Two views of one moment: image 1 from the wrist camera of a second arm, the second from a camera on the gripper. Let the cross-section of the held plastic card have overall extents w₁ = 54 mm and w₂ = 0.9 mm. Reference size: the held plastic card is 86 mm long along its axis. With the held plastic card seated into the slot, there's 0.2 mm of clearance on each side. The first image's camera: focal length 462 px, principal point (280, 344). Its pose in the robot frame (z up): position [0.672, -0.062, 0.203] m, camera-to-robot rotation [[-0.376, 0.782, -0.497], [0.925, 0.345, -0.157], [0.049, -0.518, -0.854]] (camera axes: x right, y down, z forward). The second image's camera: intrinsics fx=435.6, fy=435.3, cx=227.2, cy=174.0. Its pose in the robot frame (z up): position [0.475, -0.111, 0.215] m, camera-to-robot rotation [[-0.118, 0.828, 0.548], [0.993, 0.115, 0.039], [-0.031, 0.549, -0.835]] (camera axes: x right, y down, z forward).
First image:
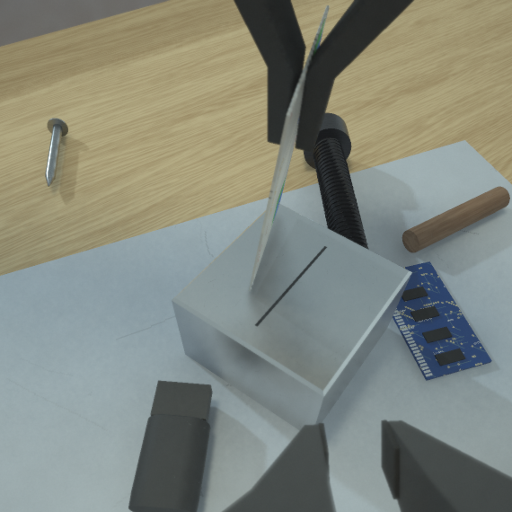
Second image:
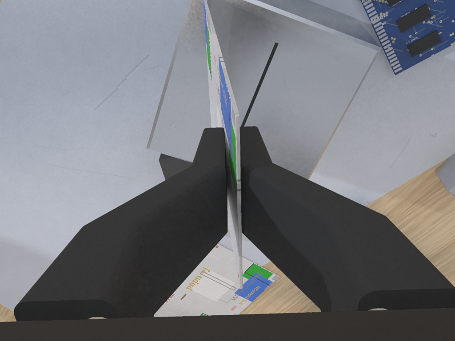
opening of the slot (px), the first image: (293, 283)
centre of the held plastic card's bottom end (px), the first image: (265, 242)
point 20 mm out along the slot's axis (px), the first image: (296, 251)
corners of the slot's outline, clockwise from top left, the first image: (323, 247), (326, 248), (258, 325), (256, 323)
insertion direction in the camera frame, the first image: [-0.05, 0.52, 0.85]
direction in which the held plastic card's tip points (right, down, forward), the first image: [-0.18, 0.42, 0.89]
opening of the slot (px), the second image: (251, 104)
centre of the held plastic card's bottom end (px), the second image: (208, 68)
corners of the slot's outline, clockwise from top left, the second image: (274, 44), (277, 45), (232, 155), (229, 154)
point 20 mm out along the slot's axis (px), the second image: (252, 126)
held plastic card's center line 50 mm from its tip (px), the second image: (222, 135)
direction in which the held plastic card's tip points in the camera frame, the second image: [-0.12, -0.60, 0.79]
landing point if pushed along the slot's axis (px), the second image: (209, 65)
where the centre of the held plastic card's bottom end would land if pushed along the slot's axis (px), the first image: (265, 247)
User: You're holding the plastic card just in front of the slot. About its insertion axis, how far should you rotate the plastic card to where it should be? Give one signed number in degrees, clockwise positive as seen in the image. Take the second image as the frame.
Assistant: +21°
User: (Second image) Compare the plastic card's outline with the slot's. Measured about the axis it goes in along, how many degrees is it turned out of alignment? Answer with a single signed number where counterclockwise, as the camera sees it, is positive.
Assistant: +21 degrees
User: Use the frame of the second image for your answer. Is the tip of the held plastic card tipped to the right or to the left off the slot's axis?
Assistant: left
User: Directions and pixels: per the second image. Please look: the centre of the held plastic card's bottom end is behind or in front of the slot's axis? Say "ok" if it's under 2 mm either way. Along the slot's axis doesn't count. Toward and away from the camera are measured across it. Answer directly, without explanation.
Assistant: in front
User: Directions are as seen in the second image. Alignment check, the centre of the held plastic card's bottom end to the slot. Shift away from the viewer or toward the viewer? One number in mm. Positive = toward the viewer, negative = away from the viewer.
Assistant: -15.3
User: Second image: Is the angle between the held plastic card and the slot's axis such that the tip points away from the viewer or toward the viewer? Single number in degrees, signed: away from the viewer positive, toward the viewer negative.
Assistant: -3
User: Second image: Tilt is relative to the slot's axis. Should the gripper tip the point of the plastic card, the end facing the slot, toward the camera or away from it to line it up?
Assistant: Away from it
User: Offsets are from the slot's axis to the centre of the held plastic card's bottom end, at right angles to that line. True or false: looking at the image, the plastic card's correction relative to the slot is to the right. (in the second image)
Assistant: True
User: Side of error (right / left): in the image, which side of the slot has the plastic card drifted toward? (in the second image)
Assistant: Left
